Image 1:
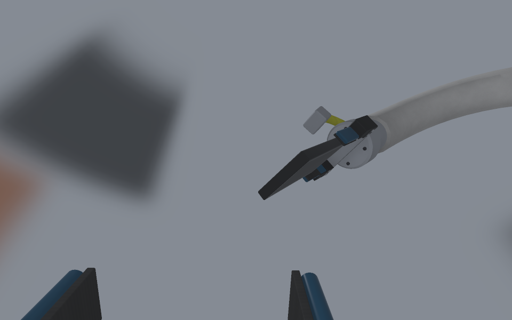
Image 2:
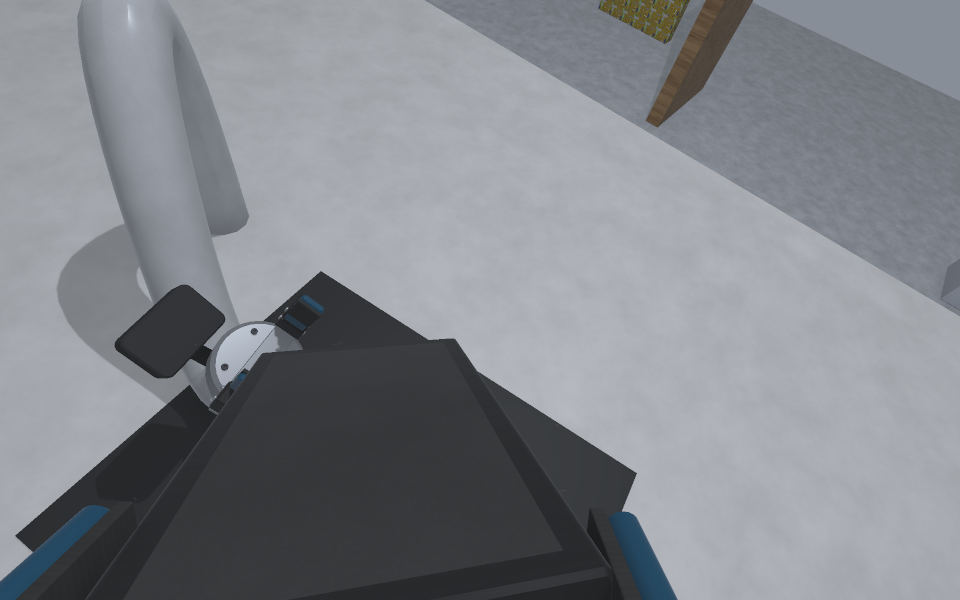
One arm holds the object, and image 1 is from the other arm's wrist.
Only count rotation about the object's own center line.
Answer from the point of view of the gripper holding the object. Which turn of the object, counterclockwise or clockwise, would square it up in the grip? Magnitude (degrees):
Clockwise, 3 deg

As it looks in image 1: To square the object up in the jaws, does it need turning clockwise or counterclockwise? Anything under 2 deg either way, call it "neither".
Counterclockwise

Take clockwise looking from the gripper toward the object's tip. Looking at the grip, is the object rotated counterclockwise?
Yes

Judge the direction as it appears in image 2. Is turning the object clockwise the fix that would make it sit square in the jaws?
Yes

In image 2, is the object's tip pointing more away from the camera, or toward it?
Away

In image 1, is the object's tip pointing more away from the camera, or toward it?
Toward
